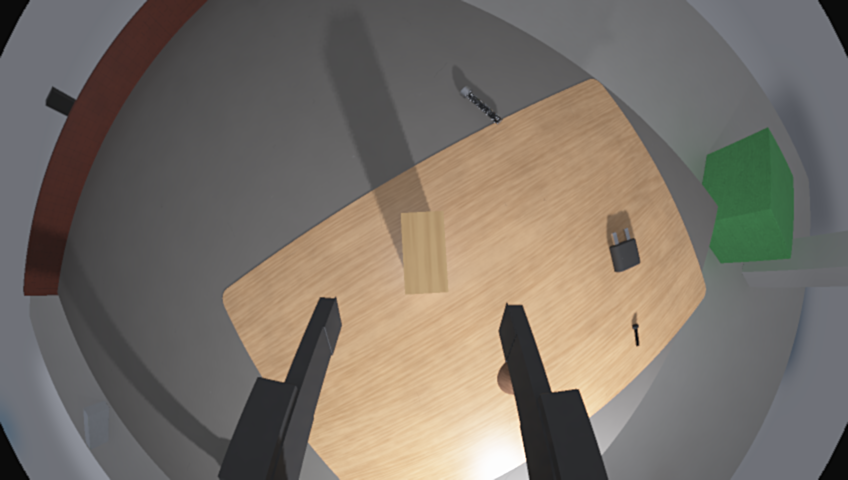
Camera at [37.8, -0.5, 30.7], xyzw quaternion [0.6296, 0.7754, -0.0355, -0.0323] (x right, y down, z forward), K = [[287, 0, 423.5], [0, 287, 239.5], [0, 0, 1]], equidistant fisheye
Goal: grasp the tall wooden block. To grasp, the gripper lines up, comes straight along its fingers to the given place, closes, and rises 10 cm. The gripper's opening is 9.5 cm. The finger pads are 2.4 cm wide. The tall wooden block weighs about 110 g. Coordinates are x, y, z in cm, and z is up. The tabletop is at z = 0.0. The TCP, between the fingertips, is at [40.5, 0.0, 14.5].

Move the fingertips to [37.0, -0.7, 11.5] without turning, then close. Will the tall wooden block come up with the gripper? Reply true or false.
false

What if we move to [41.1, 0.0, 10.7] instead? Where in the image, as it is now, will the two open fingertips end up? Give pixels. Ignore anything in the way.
[352, 311] and [485, 316]

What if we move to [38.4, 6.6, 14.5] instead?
[458, 300] and [599, 298]
